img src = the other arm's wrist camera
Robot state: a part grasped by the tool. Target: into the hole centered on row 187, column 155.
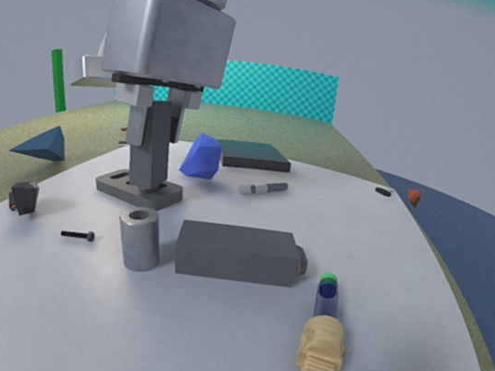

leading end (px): [148, 189]
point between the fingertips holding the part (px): [152, 142]
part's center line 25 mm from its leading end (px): [149, 161]
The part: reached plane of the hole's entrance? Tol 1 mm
yes
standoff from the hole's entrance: 1 mm
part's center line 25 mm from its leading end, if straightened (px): [148, 161]
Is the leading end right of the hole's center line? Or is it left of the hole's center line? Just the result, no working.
left
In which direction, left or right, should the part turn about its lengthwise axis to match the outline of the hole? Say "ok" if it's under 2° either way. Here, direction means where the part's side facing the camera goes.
left
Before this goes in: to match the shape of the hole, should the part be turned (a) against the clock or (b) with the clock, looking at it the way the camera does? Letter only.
b
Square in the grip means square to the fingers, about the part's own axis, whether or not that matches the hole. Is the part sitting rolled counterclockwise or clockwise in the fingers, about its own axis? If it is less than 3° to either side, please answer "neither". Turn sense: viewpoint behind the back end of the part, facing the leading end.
counterclockwise
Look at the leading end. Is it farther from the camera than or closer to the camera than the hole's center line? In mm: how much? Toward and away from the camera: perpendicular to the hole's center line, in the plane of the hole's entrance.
Can't tell exactly from this view: somewhere between 9 mm closer and 1 mm farther. A closer look or another angle would help.
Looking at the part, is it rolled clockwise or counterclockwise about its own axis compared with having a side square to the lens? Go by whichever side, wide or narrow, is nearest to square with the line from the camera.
clockwise
